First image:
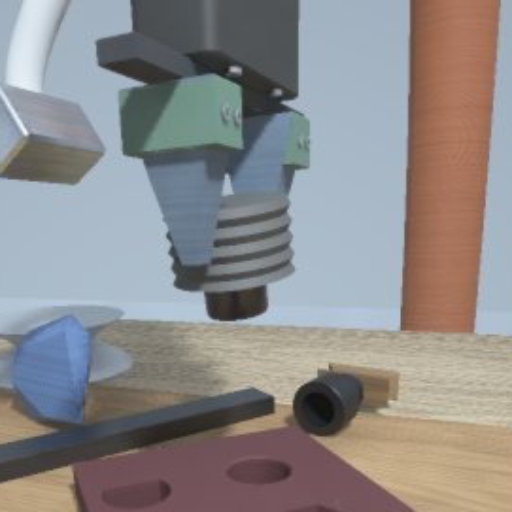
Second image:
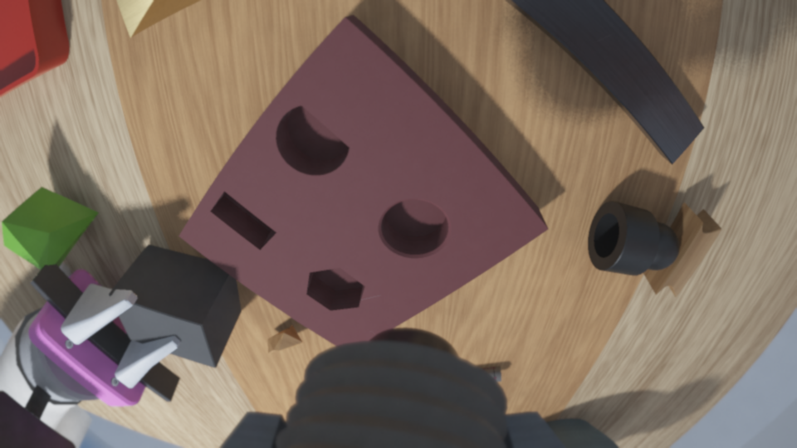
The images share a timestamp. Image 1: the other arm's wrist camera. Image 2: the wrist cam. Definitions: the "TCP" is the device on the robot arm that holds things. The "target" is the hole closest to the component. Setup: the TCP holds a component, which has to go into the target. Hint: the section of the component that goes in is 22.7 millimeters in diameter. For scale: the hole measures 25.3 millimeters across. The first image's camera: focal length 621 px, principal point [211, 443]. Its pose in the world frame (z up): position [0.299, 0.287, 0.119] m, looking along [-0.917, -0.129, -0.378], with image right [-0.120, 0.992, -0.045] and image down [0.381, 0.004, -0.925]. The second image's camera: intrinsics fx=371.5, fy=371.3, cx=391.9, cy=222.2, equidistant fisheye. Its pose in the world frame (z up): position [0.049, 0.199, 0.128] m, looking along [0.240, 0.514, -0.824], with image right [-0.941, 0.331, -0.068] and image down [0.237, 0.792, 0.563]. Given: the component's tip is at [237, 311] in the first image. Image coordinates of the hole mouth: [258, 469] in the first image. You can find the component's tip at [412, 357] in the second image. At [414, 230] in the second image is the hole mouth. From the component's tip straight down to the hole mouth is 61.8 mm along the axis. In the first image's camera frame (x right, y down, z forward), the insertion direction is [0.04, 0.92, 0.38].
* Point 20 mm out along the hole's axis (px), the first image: [257, 422]
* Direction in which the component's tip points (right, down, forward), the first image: [0.13, 0.88, 0.46]
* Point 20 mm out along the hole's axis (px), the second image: [413, 265]
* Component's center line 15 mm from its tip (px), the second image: [401, 412]
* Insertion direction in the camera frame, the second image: [0.07, -0.56, 0.82]
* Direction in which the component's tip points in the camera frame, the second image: [0.18, -0.53, 0.83]
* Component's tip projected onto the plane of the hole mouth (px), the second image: [416, 213]
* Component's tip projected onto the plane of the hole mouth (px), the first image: [242, 466]
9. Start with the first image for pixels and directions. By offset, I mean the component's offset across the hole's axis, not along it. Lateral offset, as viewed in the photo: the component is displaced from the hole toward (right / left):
Left
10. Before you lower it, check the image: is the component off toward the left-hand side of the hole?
Yes
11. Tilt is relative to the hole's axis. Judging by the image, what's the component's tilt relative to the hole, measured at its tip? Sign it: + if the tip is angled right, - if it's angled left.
5°
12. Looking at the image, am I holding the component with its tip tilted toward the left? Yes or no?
No
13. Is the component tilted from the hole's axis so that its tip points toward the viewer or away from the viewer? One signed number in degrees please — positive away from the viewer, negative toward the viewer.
5
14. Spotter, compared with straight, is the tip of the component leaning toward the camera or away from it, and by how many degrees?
Away from the camera, 5°
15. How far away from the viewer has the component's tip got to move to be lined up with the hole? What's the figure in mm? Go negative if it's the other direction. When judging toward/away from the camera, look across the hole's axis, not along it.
-3.4
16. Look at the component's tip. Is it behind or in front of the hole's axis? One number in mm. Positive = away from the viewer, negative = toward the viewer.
3.4
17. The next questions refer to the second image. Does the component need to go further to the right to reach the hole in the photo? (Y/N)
N
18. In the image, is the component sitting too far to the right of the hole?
Yes
